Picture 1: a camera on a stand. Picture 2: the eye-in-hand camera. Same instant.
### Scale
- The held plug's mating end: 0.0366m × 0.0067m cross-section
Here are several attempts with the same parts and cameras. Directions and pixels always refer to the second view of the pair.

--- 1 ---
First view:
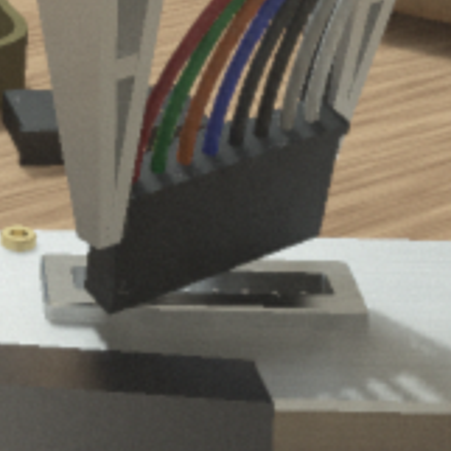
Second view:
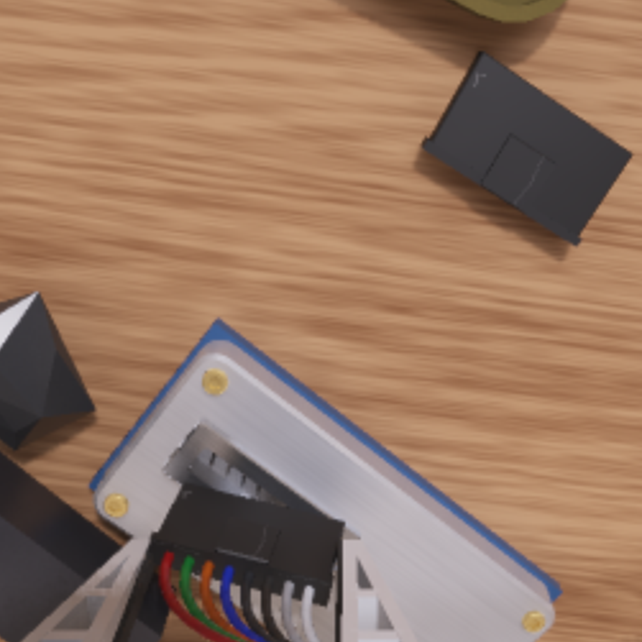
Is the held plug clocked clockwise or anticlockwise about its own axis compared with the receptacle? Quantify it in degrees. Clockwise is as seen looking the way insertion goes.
anticlockwise, 29°
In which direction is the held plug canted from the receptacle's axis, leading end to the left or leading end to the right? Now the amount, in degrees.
right, 7°
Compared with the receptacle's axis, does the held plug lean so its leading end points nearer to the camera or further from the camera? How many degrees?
nearer, 12°
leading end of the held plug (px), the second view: (263, 512)
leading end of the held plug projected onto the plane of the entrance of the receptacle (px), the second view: (264, 506)

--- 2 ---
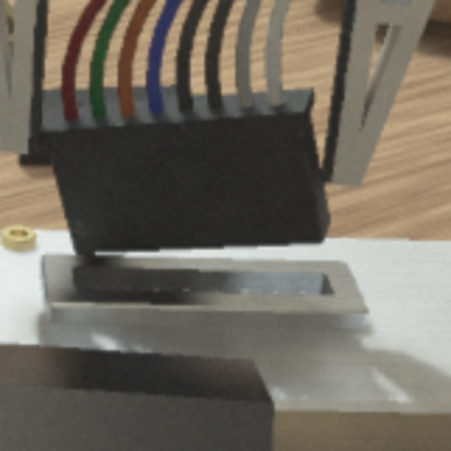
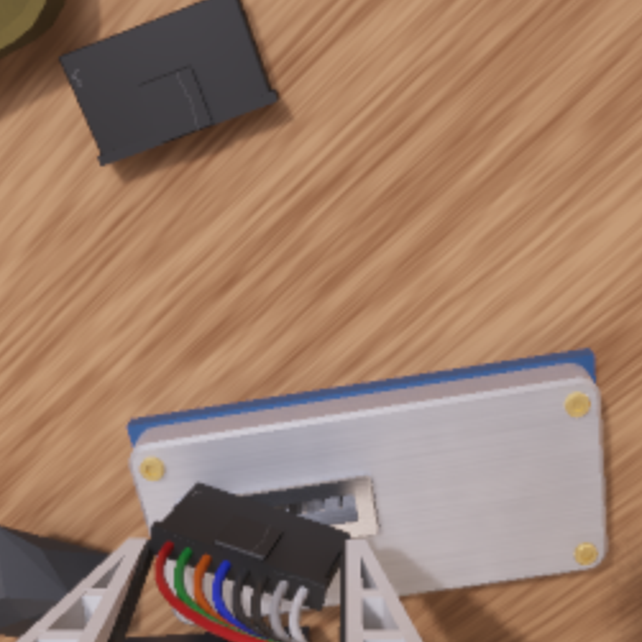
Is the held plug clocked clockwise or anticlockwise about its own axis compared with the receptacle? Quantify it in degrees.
clockwise, 21°
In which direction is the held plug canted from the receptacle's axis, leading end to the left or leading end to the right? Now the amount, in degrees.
right, 15°
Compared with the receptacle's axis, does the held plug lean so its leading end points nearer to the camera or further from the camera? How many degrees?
nearer, 6°
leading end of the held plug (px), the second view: (271, 518)
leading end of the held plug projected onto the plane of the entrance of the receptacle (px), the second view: (273, 508)
